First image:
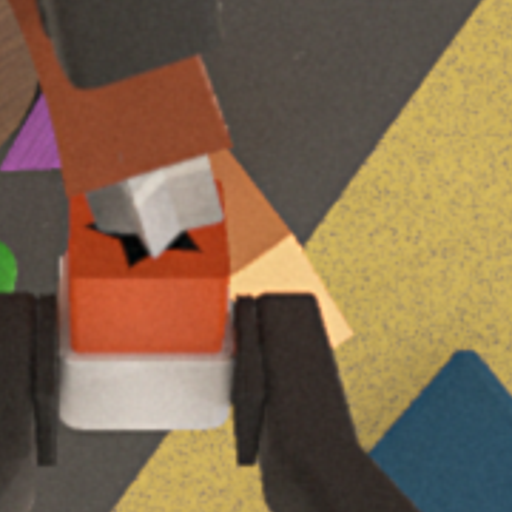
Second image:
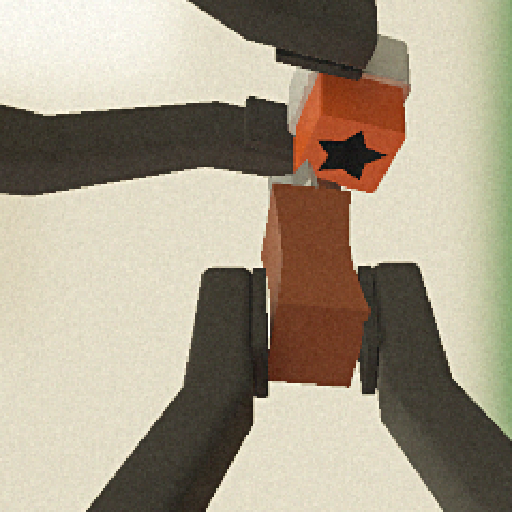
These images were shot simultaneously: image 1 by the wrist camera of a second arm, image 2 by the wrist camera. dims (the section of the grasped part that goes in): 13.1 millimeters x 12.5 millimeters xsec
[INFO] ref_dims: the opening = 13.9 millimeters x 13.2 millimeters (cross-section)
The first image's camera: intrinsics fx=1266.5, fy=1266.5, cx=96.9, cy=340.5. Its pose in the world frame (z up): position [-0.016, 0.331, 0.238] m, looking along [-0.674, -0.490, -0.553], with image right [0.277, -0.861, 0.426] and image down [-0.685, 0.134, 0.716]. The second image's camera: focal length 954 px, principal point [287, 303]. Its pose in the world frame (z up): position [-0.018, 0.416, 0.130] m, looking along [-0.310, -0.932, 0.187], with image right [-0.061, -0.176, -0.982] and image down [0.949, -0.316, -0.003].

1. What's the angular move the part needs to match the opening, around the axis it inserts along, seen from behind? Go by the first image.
8 degrees clockwise

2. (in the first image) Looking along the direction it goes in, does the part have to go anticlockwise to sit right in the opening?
No

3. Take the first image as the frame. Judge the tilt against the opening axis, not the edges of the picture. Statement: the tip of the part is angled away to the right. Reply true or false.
true

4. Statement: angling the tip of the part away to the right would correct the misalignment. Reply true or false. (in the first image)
false

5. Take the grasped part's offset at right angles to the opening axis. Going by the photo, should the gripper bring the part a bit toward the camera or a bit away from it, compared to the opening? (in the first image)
A bit away from the camera, 9 mm.
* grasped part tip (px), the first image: [163, 212]
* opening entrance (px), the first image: [147, 226]
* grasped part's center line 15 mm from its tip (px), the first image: [127, 96]
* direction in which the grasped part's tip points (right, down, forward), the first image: [0.26, 0.65, 0.72]
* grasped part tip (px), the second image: [302, 189]
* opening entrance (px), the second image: [348, 155]
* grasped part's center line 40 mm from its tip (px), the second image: [314, 339]
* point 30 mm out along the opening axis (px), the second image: [351, 285]
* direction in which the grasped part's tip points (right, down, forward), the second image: [-0.04, -0.66, 0.75]
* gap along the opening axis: 10 mm
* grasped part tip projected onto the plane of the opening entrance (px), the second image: [302, 149]
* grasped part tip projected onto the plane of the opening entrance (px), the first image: [159, 281]

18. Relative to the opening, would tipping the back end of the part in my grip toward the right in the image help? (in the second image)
No
